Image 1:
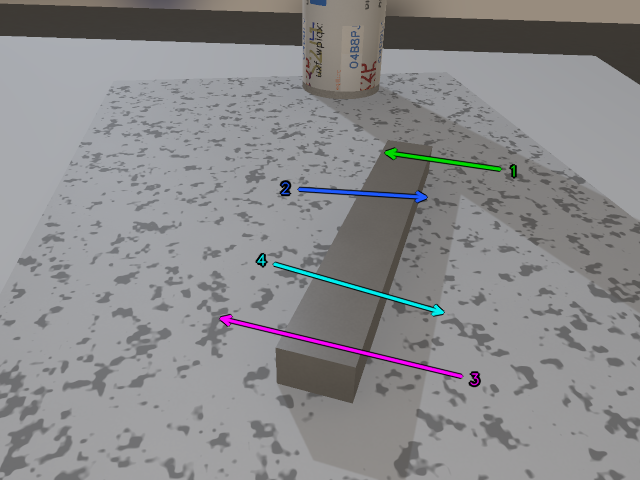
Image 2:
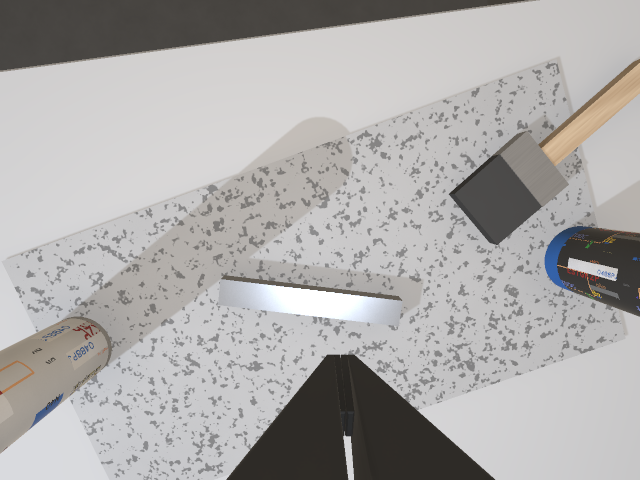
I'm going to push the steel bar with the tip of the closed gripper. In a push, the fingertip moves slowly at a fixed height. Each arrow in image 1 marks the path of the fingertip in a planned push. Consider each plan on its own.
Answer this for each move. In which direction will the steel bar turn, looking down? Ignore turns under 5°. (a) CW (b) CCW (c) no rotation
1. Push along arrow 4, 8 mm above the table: b
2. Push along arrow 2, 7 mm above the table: a
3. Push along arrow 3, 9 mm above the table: a
